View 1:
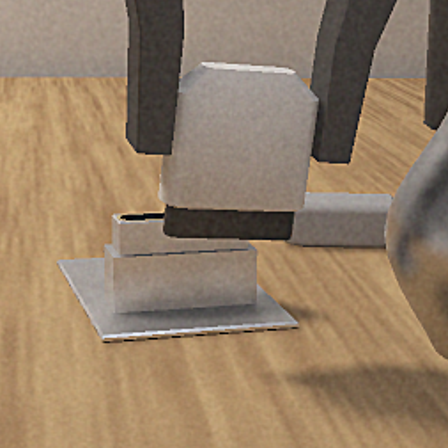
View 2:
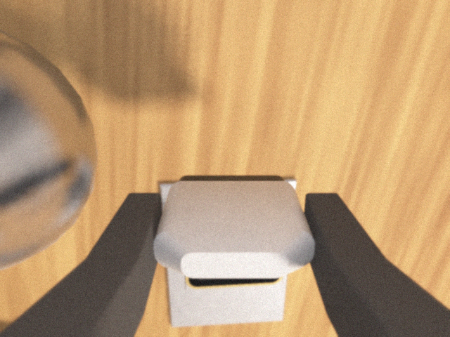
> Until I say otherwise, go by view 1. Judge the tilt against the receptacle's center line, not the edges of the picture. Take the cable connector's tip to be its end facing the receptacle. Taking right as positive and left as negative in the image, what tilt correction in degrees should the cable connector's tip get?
5.9°

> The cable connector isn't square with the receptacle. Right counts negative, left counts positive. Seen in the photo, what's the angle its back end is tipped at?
-5.9°

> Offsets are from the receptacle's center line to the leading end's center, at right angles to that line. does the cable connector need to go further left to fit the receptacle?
yes

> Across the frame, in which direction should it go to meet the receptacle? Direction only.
left

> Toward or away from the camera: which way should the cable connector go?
Away from the camera

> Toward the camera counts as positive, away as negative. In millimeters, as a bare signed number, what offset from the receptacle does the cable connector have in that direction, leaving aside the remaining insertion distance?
39.2

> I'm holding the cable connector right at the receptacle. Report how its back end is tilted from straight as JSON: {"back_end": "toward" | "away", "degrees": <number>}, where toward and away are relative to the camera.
{"back_end": "toward", "degrees": 4.4}

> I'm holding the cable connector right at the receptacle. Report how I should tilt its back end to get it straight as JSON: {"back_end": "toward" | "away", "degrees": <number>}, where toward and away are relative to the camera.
{"back_end": "away", "degrees": 4.4}

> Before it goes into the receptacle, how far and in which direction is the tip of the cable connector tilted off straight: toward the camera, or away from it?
4.4° away from the camera
